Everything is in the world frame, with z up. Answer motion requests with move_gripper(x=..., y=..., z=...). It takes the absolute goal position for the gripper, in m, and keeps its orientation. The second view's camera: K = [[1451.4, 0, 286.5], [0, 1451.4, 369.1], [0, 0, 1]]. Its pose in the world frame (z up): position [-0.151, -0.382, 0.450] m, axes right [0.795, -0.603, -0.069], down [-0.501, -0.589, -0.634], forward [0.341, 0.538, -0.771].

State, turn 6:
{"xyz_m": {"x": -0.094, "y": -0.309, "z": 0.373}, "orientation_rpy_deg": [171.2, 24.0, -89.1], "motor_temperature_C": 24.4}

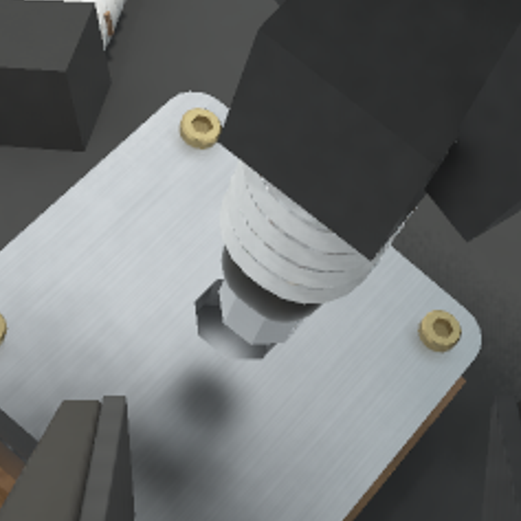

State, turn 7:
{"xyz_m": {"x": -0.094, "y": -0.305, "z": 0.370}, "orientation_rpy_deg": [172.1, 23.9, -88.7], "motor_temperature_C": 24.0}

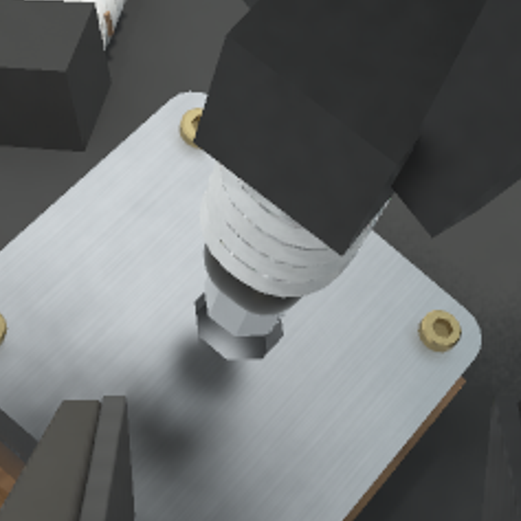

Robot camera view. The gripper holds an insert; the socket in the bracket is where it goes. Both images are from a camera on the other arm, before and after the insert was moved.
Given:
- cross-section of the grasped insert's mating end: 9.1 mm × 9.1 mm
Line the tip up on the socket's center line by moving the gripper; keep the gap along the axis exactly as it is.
move_gripper(x=-0.091, y=-0.304, z=0.370)

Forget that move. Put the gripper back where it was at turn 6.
move_gripper(x=-0.094, y=-0.309, z=0.373)
